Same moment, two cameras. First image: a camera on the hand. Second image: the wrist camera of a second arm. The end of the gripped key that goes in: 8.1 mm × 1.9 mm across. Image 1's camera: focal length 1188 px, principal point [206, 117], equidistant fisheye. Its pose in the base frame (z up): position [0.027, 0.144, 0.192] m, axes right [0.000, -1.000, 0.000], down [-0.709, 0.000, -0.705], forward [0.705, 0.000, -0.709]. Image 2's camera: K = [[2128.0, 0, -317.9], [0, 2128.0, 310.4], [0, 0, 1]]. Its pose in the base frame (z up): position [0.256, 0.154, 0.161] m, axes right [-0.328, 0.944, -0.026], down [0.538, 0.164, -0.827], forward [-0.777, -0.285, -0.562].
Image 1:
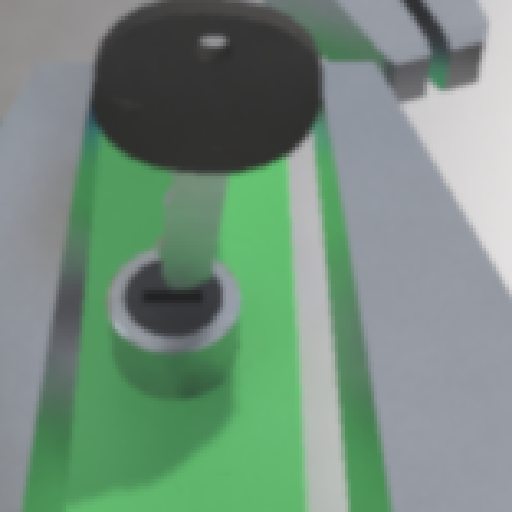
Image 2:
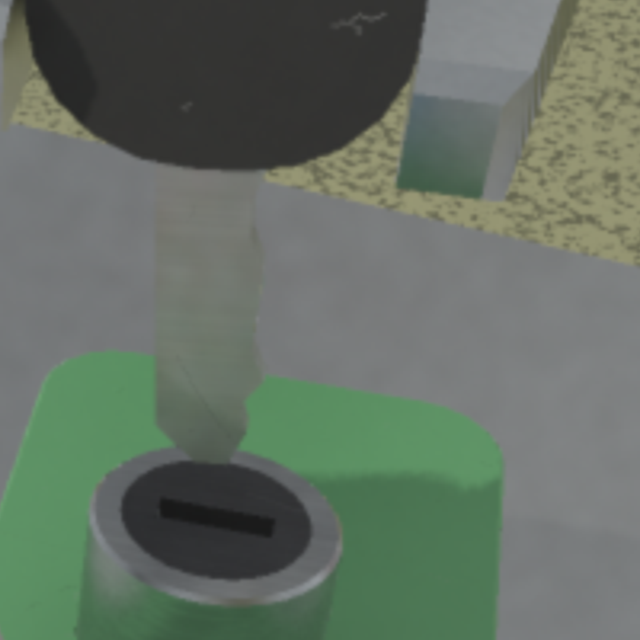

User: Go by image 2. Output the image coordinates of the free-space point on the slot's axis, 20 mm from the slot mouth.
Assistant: [247, 298]

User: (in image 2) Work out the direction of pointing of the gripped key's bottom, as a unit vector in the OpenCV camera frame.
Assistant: [0.11, 0.85, 0.51]

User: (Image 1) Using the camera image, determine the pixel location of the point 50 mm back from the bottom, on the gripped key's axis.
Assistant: [218, 10]

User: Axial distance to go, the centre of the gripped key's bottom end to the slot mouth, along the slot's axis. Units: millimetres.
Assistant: 5 mm

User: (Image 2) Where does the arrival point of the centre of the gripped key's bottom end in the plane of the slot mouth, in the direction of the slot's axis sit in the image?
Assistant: [204, 506]

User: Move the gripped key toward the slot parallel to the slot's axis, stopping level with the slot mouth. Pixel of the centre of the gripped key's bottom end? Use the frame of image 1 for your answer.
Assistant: [180, 303]

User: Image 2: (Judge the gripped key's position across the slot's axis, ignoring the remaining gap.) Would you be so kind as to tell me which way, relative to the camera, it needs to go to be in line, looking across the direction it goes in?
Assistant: Toward the camera

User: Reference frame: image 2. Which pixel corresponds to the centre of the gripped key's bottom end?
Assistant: [211, 456]

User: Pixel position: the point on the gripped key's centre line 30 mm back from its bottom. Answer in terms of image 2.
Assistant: [219, 94]

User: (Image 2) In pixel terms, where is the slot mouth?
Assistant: [215, 518]

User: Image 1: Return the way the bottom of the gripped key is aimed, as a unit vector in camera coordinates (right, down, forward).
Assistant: [-0.10, 0.68, 0.72]

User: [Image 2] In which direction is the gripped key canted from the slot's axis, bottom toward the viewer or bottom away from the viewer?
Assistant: Toward

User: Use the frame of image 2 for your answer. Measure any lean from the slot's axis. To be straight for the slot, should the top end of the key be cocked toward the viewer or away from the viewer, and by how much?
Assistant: Toward the viewer, 2°

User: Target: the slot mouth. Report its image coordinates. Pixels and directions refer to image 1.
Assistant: [173, 296]

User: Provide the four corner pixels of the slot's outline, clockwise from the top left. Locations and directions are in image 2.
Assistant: [160, 497], [275, 519], [271, 538], [155, 516]

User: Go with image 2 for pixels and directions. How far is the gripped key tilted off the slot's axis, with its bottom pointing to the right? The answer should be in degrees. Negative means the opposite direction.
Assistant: 6

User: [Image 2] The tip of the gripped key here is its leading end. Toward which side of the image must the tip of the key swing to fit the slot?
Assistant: Left

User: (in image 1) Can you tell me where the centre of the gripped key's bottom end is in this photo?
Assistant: [179, 283]

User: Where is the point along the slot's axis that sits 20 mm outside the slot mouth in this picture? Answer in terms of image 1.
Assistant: [170, 204]
